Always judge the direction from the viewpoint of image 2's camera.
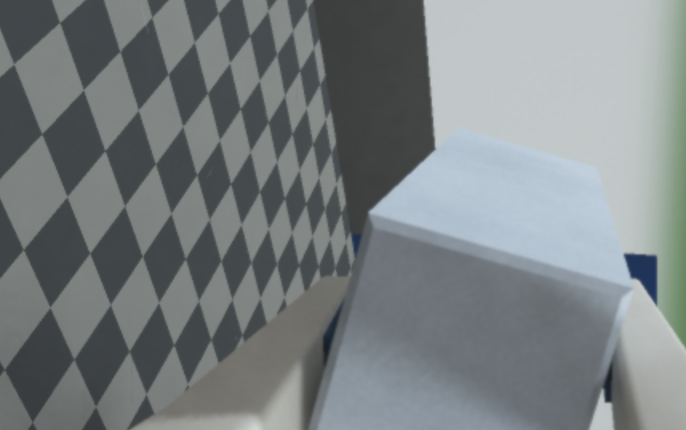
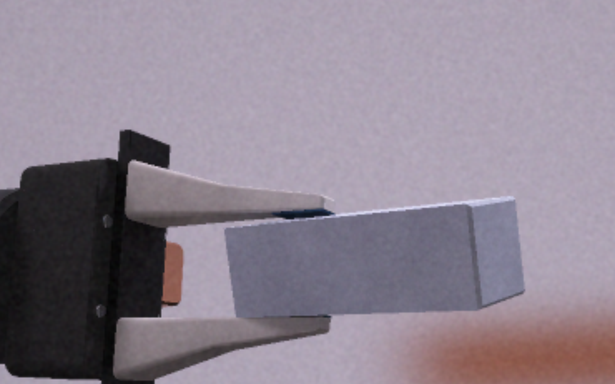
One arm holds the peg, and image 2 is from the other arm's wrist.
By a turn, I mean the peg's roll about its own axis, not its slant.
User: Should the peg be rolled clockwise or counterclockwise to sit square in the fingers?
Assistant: Clockwise
